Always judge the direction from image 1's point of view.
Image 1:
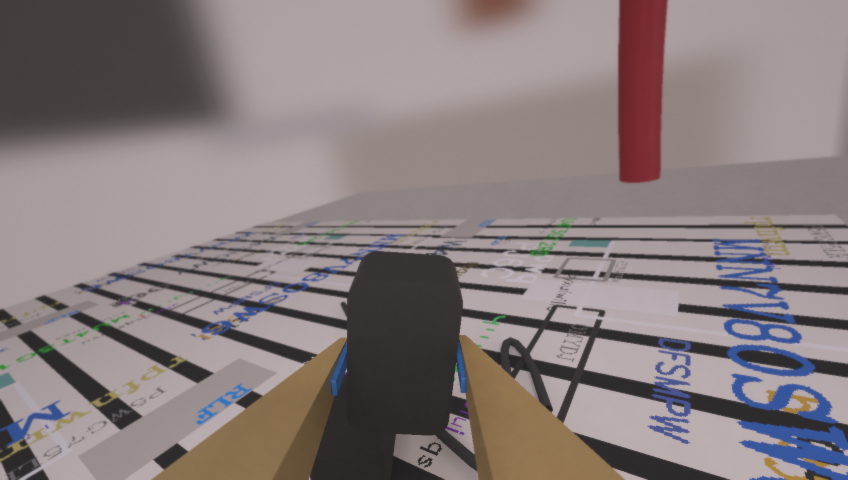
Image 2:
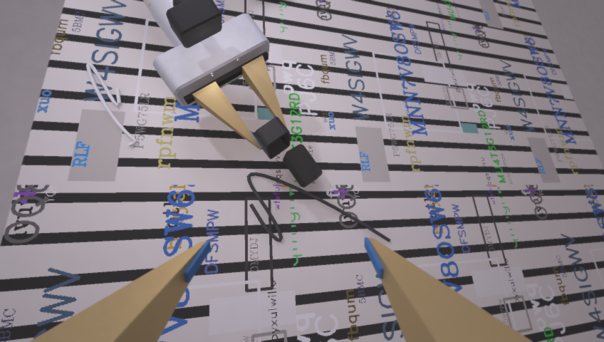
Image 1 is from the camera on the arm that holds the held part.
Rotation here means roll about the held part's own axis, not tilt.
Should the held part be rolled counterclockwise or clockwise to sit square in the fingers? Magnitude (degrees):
Counterclockwise, 5.4°

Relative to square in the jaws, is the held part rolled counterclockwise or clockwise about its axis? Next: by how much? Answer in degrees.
Clockwise, 5.4°
